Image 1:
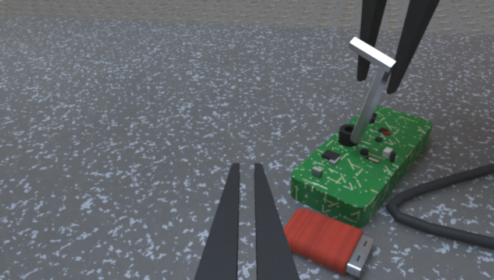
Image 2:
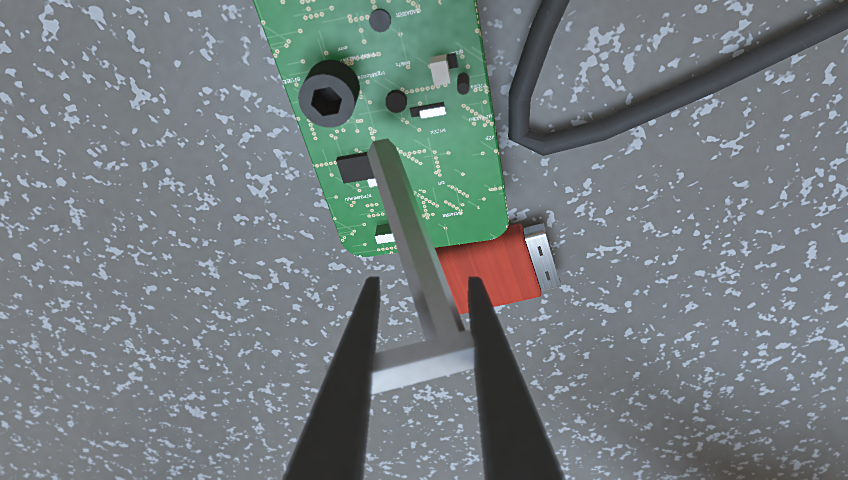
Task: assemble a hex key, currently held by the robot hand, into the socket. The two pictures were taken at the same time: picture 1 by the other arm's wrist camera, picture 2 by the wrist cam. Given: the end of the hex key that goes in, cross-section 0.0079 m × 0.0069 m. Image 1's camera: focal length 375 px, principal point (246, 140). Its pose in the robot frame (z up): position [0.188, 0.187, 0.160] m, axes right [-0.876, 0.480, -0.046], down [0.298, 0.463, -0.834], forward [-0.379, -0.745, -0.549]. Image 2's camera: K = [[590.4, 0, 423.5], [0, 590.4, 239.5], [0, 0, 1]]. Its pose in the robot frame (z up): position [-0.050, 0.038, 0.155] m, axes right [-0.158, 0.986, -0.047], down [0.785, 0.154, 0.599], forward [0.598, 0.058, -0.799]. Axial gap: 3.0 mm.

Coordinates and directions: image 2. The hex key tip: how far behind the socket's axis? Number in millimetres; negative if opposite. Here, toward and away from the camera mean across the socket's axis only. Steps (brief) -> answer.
Image 2: leading end at (381, 149), socket at (326, 101)
Image 1: leading end at (355, 139), socket at (349, 129)
Let g be the gap along the axis, d the offset away from image 2's camera, and s the offset to the right in image 2
s ≈ 17.1 mm
In image 2 it looks 5.0 mm out along the axis: 0.45 g + 0.89 d - 0.11 s = 5.0
In image 1 it looks -6.6 mm out along the axis: 0.86 g - 0.29 d - 0.43 s = -6.6
Solving: g = 3.0 mm, d = 6.2 mm
=> 6.2
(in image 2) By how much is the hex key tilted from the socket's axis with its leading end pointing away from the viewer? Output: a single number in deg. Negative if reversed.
-1
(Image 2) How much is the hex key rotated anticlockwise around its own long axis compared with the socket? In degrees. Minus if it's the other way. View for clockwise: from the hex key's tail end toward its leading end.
-8
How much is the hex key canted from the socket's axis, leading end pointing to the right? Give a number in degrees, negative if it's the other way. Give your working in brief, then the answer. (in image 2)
Leading end at (381, 149)
50 mm back along its center line: (429, 289)
If it were straight, that would be at (354, 271)
The difference has a component of 79.4 px to the right
At about 4.94 px/mm, that's 79.4 / 4.94 = 16.1 mm
Its tail end leans asin(16.1 / 50) = 19° that way, so its leading end points to the left
=> -19
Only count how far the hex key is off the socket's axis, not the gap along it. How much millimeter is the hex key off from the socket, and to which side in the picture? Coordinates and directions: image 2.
17.1 mm to the right
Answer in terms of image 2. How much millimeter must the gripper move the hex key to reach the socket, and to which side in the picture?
17.1 mm to the left
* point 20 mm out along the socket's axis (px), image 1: (352, 104)
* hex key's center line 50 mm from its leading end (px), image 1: (377, 85)
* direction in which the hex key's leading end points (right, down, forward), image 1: [-0.03, 0.62, 0.78]
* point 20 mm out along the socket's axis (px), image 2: (310, 137)
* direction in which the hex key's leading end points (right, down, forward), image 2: [-0.25, -0.68, 0.69]
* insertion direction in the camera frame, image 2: [0.05, -0.60, 0.80]
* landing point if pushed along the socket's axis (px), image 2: (382, 143)
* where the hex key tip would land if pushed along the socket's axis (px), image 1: (354, 143)
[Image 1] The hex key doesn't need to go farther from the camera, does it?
Yes, it does.
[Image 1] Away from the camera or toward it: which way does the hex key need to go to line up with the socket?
away
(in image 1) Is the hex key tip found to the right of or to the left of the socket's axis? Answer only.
right
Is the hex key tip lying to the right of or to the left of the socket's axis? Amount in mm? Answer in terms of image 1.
right, 4.7 mm
